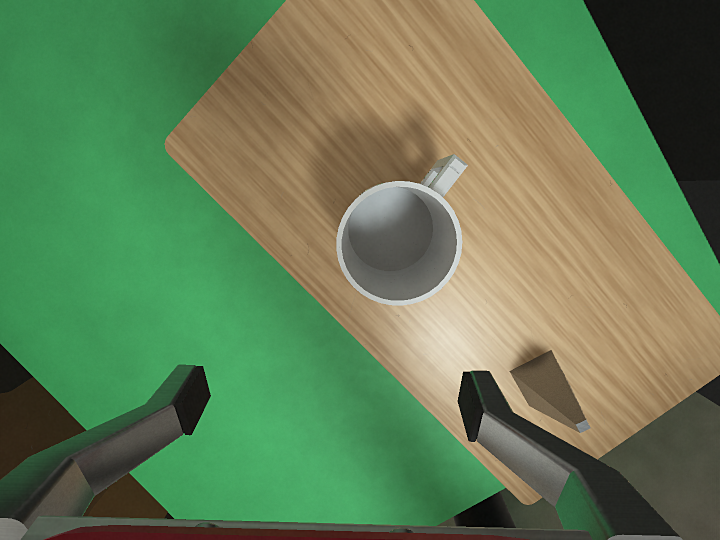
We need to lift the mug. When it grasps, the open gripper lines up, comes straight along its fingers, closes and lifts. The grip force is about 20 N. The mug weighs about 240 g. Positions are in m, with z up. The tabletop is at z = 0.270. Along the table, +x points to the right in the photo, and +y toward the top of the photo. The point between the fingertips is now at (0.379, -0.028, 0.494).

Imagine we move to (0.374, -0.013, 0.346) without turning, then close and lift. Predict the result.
It's held firmly, and lifts cleanly.

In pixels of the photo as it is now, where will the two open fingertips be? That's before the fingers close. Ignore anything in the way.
(286, 253) and (401, 255)

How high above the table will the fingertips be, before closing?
0.076 m
